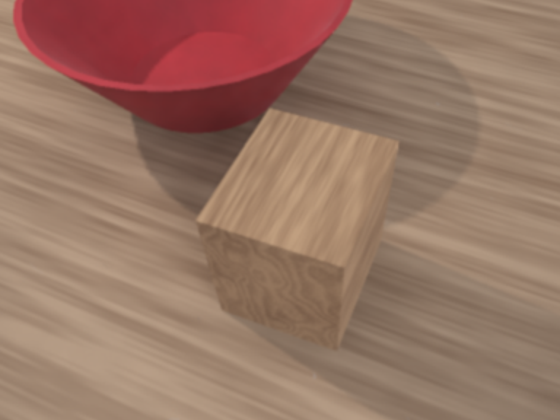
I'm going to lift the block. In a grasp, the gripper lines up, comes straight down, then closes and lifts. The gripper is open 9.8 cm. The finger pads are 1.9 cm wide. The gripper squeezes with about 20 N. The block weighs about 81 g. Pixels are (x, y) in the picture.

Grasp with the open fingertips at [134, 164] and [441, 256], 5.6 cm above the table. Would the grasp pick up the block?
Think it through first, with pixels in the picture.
Way in: clear.
Between the pads: nothing. They close 0.3 cm short of it.
Answer: No.
